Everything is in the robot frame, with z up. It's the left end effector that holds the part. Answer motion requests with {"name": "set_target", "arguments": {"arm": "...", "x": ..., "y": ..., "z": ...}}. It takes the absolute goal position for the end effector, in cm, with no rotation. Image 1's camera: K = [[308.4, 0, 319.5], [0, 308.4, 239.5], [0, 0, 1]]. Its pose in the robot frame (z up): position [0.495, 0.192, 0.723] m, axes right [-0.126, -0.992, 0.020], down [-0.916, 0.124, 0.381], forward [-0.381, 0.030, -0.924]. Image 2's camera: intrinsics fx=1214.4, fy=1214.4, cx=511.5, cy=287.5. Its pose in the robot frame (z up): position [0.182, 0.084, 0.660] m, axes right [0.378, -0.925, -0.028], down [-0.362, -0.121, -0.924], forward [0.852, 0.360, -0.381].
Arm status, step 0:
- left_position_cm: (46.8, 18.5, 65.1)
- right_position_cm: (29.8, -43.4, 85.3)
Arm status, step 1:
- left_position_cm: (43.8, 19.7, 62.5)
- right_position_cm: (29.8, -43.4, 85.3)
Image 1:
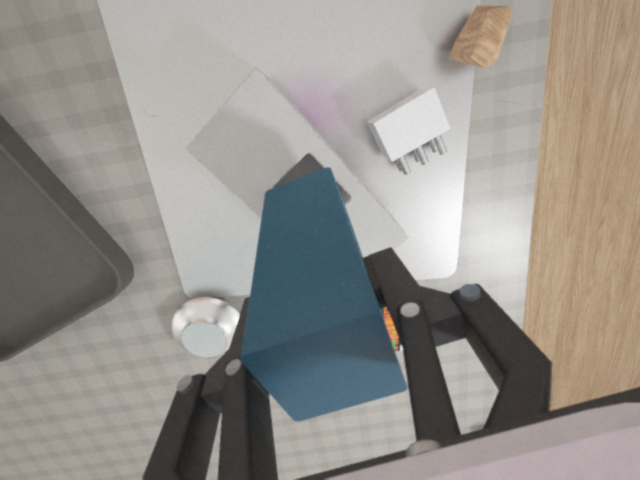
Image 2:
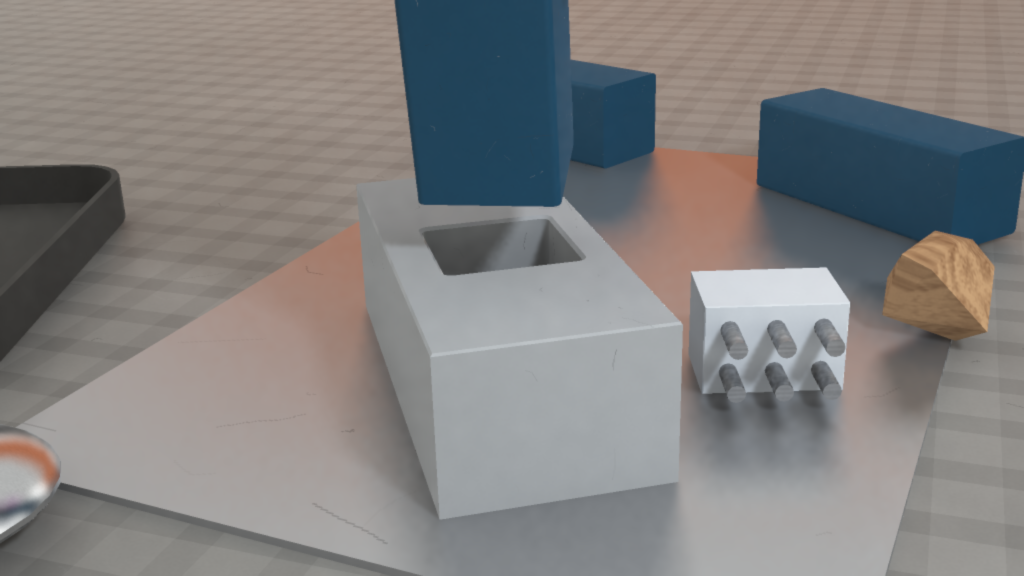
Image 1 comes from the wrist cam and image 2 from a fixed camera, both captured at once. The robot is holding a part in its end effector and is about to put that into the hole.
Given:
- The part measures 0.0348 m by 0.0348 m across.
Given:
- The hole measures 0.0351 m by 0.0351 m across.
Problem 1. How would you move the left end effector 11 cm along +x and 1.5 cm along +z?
{"name": "set_target", "arguments": {"arm": "left", "x": 54.8, "y": 19.7, "z": 64.0}}

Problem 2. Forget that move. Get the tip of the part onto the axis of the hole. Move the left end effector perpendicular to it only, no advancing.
{"name": "set_target", "arguments": {"arm": "left", "x": 43.9, "y": 19.8, "z": 62.5}}

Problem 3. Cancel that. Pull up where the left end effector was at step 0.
(46.8, 18.5, 65.1)
